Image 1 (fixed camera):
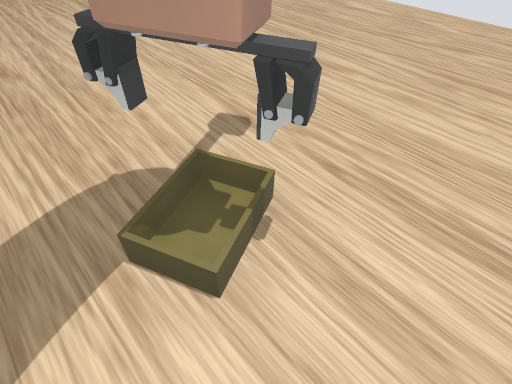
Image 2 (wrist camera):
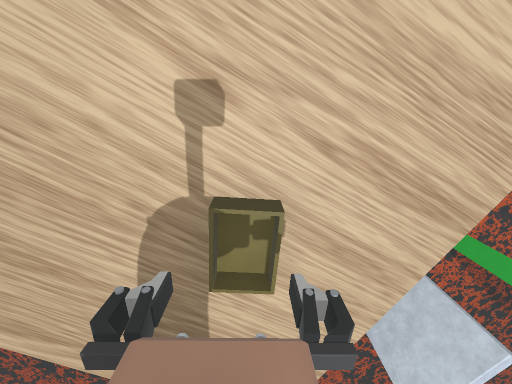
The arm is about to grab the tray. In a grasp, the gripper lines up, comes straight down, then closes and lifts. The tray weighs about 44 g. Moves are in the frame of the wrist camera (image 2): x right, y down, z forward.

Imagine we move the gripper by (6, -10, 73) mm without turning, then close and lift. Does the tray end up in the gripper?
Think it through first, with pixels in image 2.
Open fingertips: (206, 241) and (283, 242)
Their height above the table: 7 mm
Way in: clear.
The fingers overlap it by 21 mm from their tips.
Width at the pads: 66 mm
Once gripped, the pads press on it head-on.
Weight: about 44 g
Center of mass: (244, 244), 1 mm horizontally from the middle of where it's gripped
The pads can hold that.
Answer: Yes.
